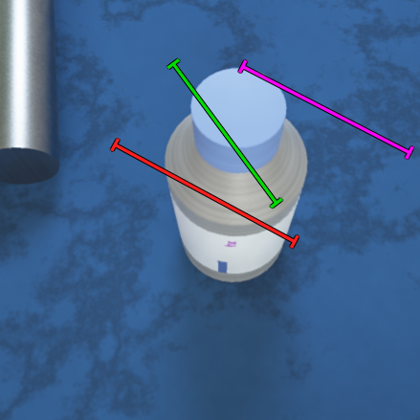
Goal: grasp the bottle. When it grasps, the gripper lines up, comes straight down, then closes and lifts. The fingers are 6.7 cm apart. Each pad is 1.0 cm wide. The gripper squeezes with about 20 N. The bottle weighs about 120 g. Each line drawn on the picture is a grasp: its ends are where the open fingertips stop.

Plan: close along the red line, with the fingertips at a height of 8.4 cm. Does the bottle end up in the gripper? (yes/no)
no
